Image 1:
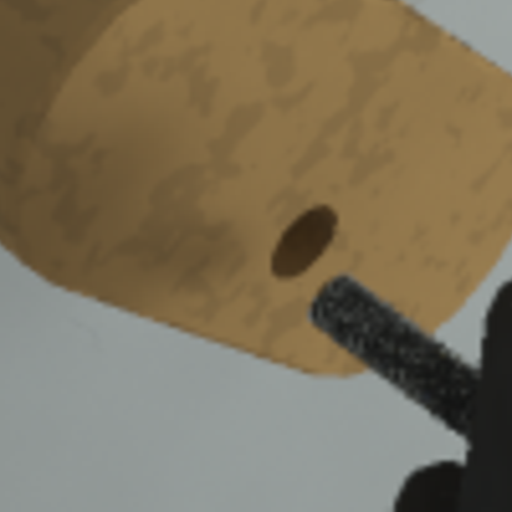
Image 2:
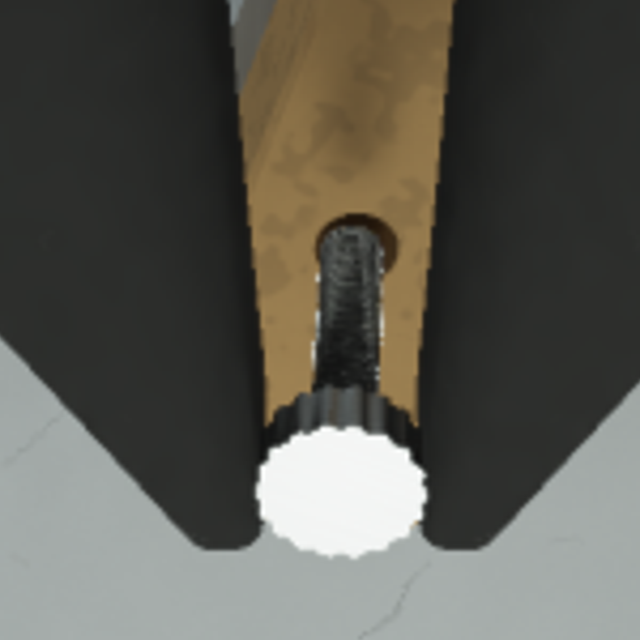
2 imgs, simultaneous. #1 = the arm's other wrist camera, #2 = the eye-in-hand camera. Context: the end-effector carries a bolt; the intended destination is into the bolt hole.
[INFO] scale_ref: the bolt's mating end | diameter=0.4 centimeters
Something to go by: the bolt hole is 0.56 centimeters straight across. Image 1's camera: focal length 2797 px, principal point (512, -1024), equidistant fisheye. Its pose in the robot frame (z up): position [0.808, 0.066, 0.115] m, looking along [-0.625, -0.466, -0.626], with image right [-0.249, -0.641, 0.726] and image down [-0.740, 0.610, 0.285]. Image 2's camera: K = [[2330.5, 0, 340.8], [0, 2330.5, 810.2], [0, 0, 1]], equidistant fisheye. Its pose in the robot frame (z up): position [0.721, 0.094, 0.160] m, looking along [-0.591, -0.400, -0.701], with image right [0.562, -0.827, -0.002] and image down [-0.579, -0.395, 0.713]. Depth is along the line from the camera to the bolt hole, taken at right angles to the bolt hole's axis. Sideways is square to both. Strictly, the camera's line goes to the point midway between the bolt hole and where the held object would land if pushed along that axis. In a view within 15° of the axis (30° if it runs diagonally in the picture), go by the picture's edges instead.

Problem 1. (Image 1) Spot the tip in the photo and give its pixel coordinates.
(328, 297)

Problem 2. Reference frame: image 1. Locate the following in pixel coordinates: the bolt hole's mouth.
(304, 242)

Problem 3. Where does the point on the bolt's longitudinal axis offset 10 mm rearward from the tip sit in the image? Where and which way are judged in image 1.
(453, 391)

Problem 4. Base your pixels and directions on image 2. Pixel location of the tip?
(352, 249)

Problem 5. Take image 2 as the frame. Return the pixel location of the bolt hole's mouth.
(356, 249)

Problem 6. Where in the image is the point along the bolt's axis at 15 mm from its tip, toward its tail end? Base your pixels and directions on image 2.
(345, 397)

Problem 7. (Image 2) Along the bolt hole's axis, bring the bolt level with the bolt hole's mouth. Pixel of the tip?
(351, 208)

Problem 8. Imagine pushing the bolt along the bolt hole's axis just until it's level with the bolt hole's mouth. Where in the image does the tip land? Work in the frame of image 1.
(269, 251)

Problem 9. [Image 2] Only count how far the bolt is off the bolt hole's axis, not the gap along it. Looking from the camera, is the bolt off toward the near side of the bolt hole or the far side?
Near side

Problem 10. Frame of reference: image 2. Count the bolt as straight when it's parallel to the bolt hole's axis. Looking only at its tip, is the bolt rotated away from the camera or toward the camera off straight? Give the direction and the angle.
Toward the camera, 3°

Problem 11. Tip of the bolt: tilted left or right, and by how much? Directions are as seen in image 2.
Right by 2°

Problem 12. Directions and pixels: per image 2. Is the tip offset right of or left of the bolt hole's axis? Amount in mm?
0.3 mm left

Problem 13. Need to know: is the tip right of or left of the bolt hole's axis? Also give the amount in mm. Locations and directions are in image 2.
0.3 mm left

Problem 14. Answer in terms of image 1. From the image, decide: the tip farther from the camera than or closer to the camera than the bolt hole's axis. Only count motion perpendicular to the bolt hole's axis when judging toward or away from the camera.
Closer

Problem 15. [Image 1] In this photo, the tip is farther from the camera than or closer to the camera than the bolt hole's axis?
Closer
